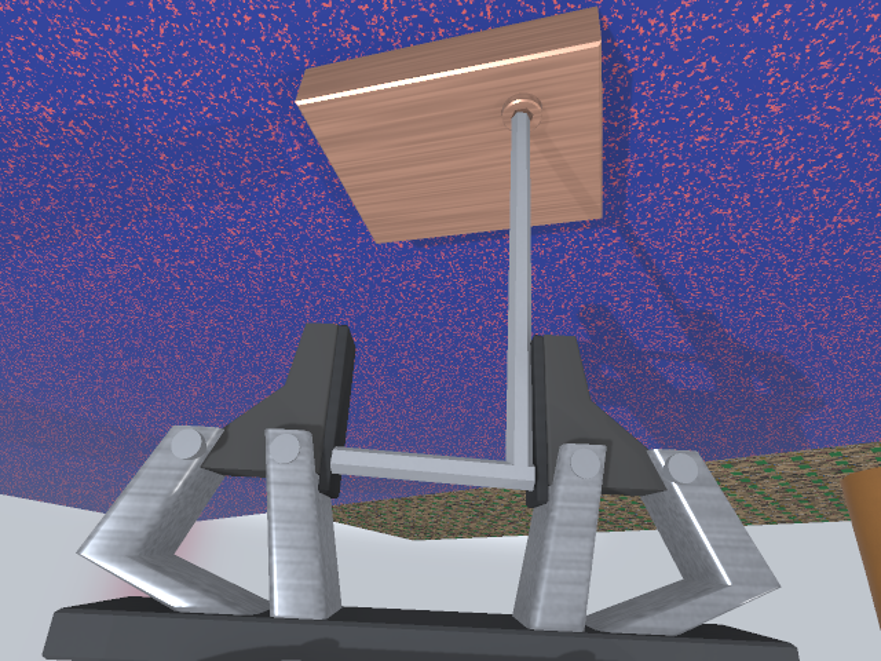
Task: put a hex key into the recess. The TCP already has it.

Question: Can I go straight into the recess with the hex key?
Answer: Not yet. Twist the hex key 17 deg counterclockwise, as seen from its back end. Then guide it straight in.
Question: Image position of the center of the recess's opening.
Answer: (522, 117)
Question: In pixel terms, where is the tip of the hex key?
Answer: (520, 118)
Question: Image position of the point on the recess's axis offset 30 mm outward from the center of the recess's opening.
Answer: (521, 213)
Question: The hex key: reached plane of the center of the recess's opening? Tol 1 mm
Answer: yes
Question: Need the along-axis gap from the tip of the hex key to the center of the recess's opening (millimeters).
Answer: 0.2 mm
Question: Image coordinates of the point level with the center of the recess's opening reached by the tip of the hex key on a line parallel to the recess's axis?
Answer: (520, 118)
